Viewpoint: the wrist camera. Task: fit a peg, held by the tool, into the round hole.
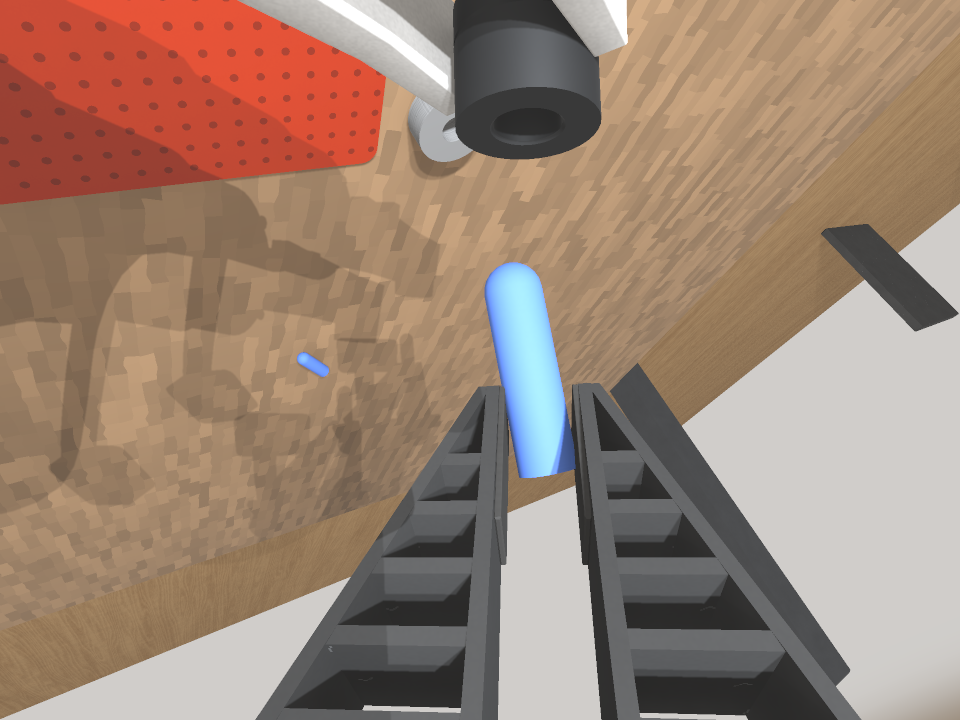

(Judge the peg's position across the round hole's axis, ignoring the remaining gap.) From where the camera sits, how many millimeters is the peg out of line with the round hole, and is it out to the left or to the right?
5 mm, to the left
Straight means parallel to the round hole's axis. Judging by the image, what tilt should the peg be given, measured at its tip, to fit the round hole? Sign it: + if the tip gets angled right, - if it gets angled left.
9°
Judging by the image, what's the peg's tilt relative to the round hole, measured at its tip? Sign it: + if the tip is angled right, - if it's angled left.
-9°
